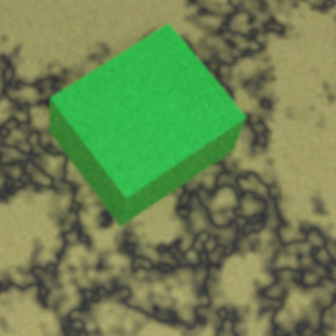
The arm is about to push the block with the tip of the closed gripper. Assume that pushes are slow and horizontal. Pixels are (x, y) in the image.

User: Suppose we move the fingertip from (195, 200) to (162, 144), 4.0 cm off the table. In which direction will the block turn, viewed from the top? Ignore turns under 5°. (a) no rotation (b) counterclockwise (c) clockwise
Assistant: a
